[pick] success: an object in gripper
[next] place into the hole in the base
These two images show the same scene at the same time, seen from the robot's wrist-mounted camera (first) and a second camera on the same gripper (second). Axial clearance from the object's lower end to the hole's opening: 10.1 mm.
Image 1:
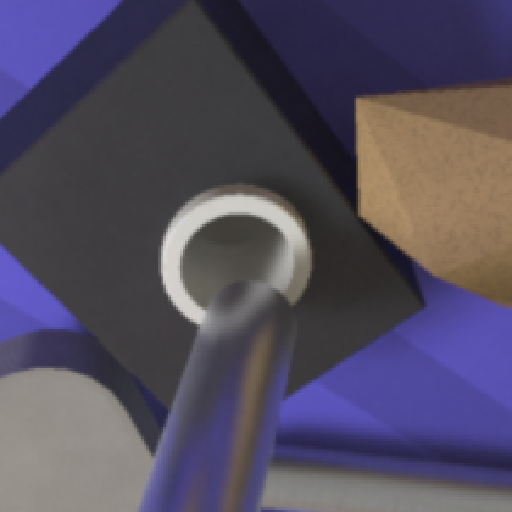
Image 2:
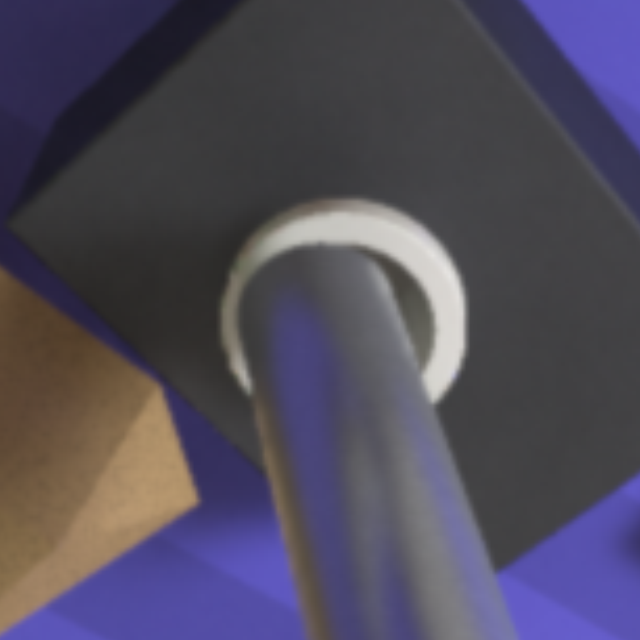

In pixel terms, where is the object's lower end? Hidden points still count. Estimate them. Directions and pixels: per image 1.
[251, 320]
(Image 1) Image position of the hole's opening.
[236, 267]
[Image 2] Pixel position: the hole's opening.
[343, 331]
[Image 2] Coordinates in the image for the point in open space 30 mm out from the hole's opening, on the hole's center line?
[334, 431]
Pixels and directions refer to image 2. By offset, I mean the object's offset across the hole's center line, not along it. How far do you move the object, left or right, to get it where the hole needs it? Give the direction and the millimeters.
4.4 mm right
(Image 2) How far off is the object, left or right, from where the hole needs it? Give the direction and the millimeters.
4.4 mm left
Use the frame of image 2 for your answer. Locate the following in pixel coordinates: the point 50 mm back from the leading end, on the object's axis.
[373, 515]
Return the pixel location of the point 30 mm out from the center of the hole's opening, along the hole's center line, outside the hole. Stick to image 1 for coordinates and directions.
[242, 338]
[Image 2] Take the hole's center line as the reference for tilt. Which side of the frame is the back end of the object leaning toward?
Right
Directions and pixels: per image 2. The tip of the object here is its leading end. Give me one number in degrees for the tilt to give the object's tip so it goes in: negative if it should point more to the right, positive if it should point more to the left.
-11°
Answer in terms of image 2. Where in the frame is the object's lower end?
[313, 309]
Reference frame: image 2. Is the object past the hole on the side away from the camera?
No
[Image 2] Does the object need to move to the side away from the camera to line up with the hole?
Yes
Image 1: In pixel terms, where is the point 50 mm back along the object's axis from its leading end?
[218, 441]
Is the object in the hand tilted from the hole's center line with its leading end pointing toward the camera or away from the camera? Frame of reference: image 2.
Toward
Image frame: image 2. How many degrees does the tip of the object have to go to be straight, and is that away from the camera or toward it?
2°, away from the camera
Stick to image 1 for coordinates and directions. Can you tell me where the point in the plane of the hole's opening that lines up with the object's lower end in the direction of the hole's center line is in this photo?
[249, 298]
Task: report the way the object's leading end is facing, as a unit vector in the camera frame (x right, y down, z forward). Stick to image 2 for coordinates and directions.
[-0.19, -0.66, 0.73]
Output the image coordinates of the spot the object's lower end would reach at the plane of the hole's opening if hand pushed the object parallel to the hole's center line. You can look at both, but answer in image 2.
[317, 279]
